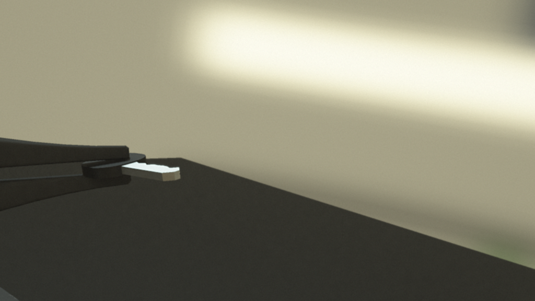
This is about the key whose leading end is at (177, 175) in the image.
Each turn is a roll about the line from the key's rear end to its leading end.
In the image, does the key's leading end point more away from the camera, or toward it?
toward
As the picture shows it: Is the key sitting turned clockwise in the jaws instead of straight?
no
